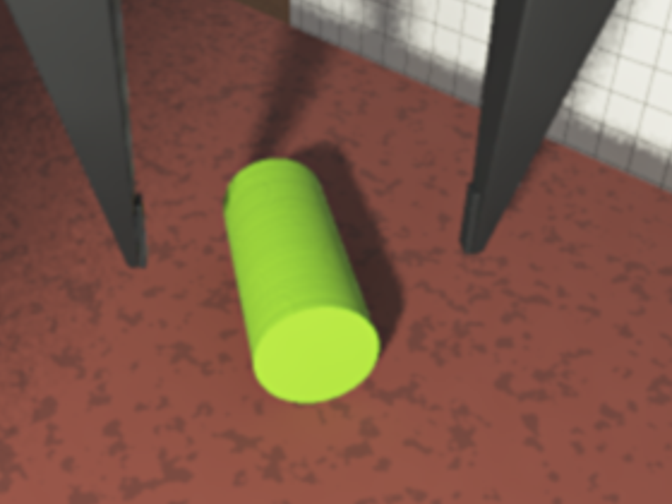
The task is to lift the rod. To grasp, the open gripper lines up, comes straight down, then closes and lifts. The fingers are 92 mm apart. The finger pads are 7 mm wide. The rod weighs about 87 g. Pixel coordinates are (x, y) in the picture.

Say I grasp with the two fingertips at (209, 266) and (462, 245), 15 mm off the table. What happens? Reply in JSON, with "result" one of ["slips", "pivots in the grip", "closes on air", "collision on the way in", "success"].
{"result": "success"}
